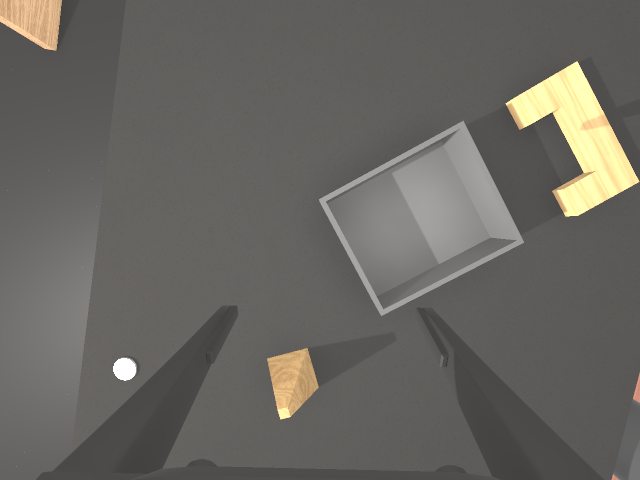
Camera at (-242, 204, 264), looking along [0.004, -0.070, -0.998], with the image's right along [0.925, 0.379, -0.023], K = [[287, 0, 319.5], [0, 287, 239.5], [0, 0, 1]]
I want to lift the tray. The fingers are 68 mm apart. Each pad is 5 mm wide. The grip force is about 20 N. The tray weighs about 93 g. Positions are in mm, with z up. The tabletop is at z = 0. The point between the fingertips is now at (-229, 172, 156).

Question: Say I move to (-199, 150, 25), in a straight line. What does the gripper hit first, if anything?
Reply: The tray

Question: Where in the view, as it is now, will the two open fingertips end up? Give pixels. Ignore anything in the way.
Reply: (309, 298) and (389, 299)

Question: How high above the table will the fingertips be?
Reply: 25 mm

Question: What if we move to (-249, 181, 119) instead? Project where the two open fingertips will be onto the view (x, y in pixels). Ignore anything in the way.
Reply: (231, 256) and (364, 257)

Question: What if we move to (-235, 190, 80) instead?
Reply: (276, 244) and (382, 244)

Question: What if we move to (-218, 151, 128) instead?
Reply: (260, 339) and (400, 341)

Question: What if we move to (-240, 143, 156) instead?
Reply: (187, 365) and (360, 368)

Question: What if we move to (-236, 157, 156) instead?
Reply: (208, 338) and (383, 341)

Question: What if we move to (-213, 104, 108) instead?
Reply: (247, 402) and (367, 405)
